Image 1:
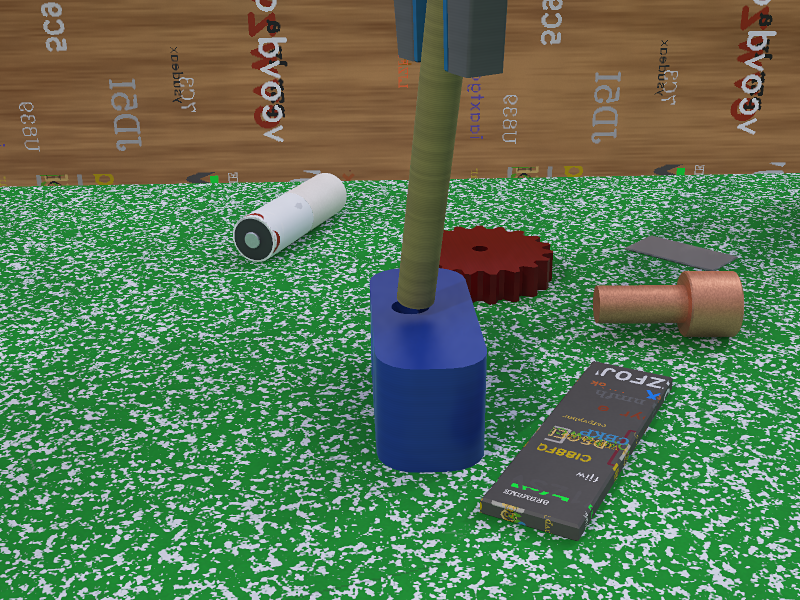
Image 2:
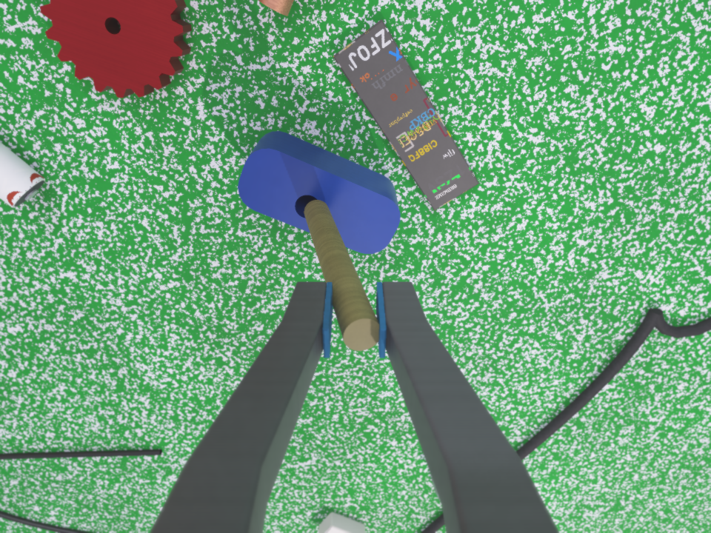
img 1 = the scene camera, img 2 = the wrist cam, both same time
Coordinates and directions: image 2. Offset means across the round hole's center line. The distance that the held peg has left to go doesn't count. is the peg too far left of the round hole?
no
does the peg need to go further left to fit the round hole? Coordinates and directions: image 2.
yes
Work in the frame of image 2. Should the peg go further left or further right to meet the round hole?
left
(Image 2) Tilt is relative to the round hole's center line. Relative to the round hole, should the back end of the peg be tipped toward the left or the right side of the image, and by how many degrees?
Toward the left side, 12 degrees
